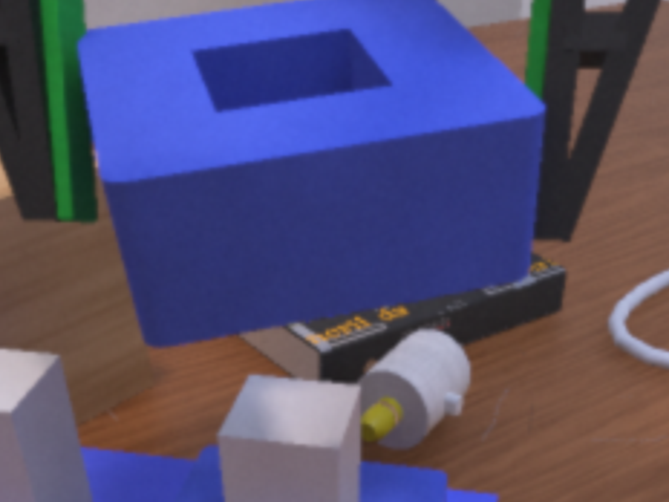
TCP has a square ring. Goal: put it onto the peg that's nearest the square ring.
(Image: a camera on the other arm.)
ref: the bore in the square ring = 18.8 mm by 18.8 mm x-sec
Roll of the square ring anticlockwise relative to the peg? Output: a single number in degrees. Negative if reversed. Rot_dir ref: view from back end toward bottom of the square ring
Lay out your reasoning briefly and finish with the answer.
Across its bottom, its midline runs from x=126, y=254 to x=470, y=195
Matched to the peg, that would run from x=135, y=217 to x=479, y=231
So it's rolled about 25° anticlockwise
Answer: +25
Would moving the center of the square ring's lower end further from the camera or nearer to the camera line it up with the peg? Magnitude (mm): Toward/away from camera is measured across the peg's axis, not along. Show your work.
Bottom at x=303, y=224, peg at x=292, y=409
Gap along the axis ≈ 25.5 mm
Pushed straight on, it lands at x=308, y=405
Its miss has a component of 3.6 px further from the camera
Scale that way ≈ 3.68 px/mm
Offset = 3.6 / 3.68 = 1.0 mm
Answer: 1.0 mm nearer
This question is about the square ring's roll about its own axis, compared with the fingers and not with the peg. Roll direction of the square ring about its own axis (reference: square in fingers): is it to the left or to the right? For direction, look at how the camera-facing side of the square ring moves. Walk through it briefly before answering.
Across its bottom, its midline runs from x=126, y=254 to x=470, y=195
Square in the fingers, that would run from x=135, y=217 to x=479, y=231
So it's rolled about 25° to the right
Answer: right
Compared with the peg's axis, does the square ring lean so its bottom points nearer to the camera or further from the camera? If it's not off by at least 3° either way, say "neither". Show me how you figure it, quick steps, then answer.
Bottom at x=303, y=224
10 mm back along its center line: x=294, y=140
If it were straight, that would be at x=300, y=136
The difference has a component of 2.7 px nearer to the camera
At about 2.68 px/mm, that's 2.7 / 2.68 = 1.0 mm
Its back end leans asin(1.0 / 10) = 6° that way, so its bottom points further from the camera
Answer: further
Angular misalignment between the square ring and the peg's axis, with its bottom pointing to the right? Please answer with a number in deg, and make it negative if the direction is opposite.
+4
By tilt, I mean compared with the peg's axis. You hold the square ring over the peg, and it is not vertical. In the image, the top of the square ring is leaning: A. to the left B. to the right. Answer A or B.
A
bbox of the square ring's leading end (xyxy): [112, 128, 535, 353]
